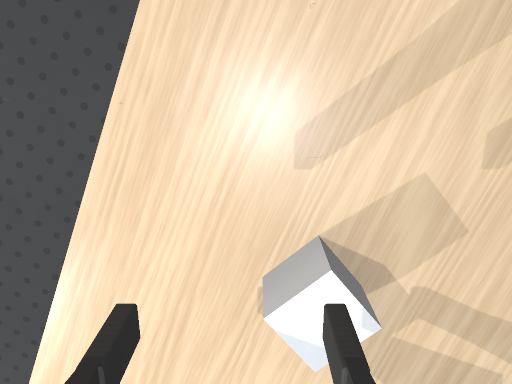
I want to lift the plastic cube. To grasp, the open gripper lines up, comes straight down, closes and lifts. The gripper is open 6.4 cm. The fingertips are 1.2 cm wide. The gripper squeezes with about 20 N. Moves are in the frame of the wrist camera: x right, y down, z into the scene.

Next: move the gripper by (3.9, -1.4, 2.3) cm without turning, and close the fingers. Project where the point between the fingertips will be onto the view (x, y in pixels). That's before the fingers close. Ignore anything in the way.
(330, 266)

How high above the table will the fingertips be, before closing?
2.7 cm

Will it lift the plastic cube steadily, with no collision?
No
